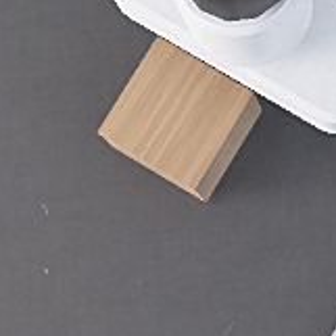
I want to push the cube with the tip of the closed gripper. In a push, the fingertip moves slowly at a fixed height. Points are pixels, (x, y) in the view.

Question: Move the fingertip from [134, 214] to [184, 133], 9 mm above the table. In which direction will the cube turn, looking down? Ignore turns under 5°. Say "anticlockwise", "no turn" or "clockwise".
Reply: no turn
